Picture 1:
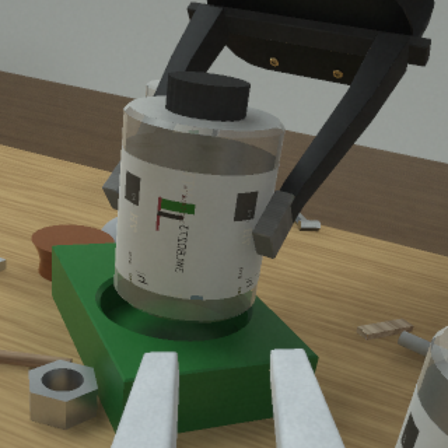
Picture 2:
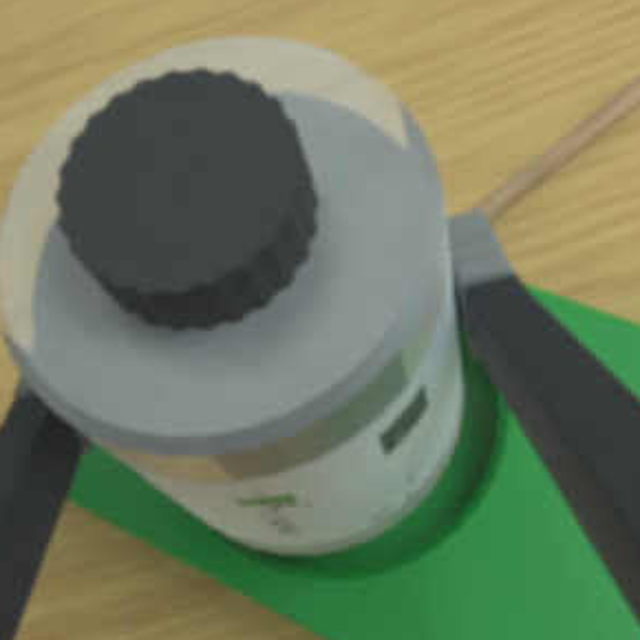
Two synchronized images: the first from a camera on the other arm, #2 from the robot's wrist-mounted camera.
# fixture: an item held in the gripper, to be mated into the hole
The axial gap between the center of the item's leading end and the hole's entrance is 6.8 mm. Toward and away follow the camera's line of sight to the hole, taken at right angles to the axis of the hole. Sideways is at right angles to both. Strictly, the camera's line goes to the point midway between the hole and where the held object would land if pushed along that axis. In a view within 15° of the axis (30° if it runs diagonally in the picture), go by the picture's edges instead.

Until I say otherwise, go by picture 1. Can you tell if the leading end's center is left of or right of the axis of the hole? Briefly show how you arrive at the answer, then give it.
Leading end at (184, 290), hole at (174, 301)
Gap along the axis ≈ 6.8 mm
Pushed straight in, it lands at (183, 304)
Its miss has a component of 8.6 px right
Scale that way ≈ 2.24 px/mm
Offset = 8.6 / 2.24 = 3.8 mm
Final answer: right

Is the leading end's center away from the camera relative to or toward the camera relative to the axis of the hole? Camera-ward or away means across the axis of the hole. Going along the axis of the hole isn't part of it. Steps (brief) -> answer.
Picture 1: leading end at (184, 290), hole at (174, 301)
Picture 2: leading end at (304, 400), hole at (331, 406)
Let g be the gap along the axis, d the offset away from picture 1's camera, and s the offset to the right in picture 1
s ≈ 3.9 mm
In picture 1 it looks 5.0 mm out along the axis: 0.89 g + 0.45 d = 5.0
In picture 2 it looks 3.6 mm out along the axis: 0.33 g - 0.91 d - 0.23 s = 3.6
Solving: g = 6.9 mm, d = -2.5 mm
Final answer: toward
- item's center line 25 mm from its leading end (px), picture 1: (190, 237)
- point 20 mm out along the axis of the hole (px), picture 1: (179, 260)
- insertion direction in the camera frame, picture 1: [-0.11, 0.86, 0.49]
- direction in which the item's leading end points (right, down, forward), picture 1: [-0.11, 0.86, 0.49]
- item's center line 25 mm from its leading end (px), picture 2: (279, 357)
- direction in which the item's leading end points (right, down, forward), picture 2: [0.24, 0.37, 0.90]
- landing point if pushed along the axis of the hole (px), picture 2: (310, 410)
